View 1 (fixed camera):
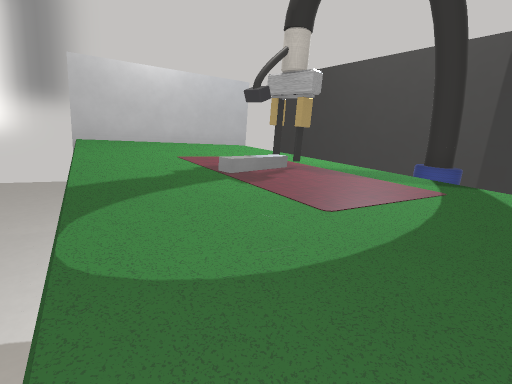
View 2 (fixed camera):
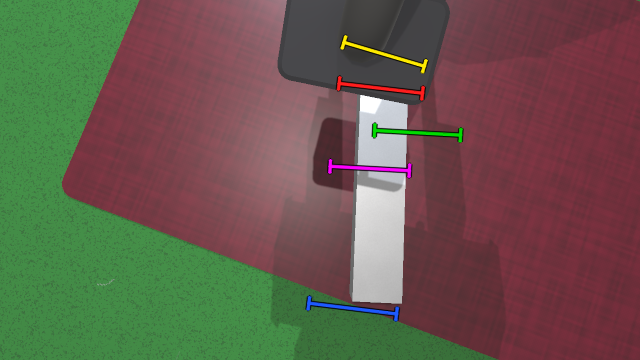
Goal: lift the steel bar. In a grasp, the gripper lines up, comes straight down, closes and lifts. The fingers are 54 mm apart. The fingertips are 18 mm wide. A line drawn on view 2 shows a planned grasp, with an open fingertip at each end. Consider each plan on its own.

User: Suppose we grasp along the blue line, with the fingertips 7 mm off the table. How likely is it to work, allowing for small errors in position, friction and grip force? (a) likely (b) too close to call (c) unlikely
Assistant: c

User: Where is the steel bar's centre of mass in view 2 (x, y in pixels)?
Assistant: (379, 161)

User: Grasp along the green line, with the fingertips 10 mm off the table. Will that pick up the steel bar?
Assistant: No.
